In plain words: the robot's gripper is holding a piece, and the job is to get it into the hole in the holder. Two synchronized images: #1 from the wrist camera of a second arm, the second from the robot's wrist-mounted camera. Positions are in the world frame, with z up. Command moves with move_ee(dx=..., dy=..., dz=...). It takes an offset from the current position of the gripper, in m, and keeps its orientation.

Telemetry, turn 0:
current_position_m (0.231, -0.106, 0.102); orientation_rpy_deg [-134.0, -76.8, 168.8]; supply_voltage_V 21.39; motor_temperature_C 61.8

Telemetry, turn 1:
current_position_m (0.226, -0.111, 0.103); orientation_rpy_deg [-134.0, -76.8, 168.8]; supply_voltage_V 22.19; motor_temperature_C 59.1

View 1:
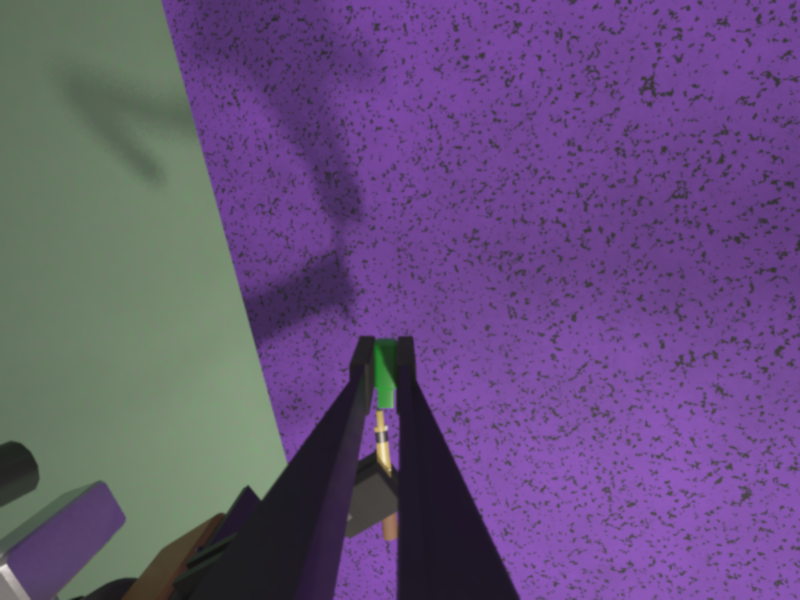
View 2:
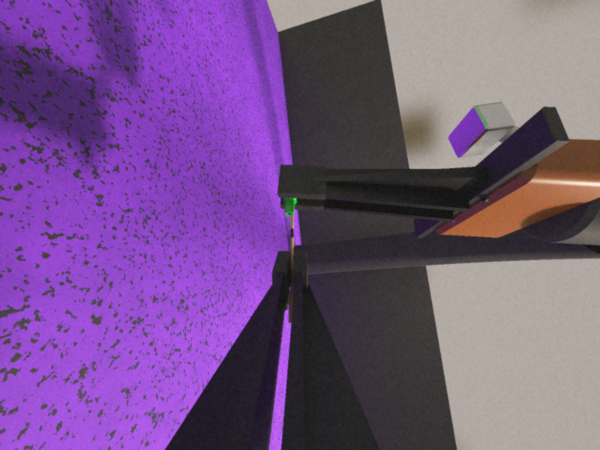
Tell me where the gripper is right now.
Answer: (0.226, -0.111, 0.103)
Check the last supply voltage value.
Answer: 22.19 V
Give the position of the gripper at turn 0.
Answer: (0.231, -0.106, 0.102)
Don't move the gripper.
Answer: move_ee(dx=0.000, dy=0.000, dz=0.000)
